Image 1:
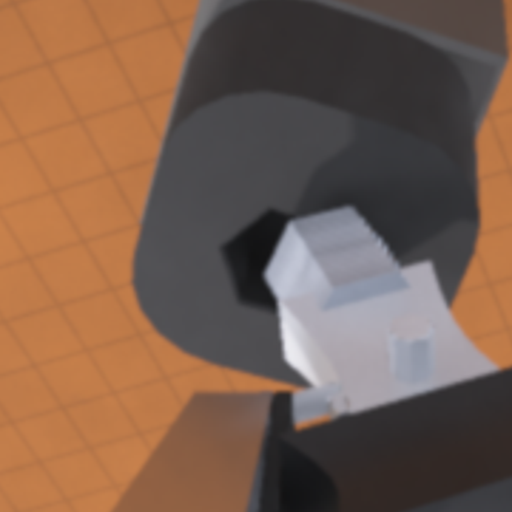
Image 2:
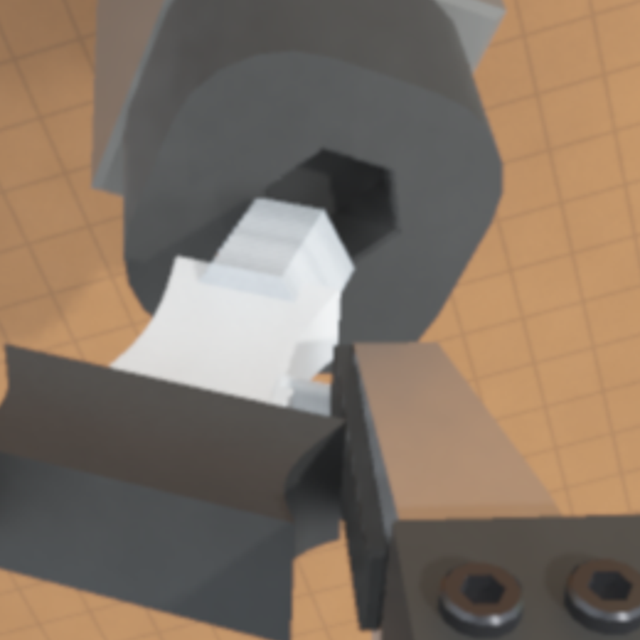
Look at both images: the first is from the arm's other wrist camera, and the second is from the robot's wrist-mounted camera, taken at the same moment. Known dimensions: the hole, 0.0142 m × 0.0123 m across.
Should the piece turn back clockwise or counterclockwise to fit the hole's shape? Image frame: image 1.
clockwise
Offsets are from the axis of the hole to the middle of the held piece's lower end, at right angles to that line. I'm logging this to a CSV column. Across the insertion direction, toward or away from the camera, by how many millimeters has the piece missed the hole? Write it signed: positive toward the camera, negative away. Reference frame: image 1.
3.6
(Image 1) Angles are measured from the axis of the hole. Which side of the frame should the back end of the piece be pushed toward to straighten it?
Left
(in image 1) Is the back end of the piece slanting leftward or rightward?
It slants rightward.
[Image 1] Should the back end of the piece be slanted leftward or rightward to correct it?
It should be slanted leftward.
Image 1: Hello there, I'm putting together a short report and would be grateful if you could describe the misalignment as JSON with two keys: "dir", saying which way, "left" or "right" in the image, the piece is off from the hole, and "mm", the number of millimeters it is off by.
{"dir": "right", "mm": 3.7}
